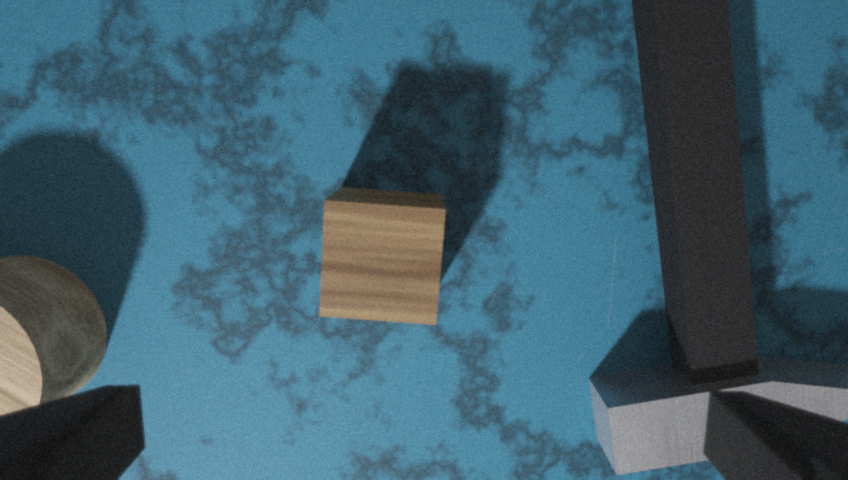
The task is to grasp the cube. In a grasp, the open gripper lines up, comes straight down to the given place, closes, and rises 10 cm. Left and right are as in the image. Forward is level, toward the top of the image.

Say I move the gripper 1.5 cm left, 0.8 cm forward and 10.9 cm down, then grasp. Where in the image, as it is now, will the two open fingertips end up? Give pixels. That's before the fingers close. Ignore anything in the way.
(237, 246) and (526, 249)

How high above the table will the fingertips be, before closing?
1.3 cm

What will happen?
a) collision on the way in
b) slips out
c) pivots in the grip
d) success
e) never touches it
d
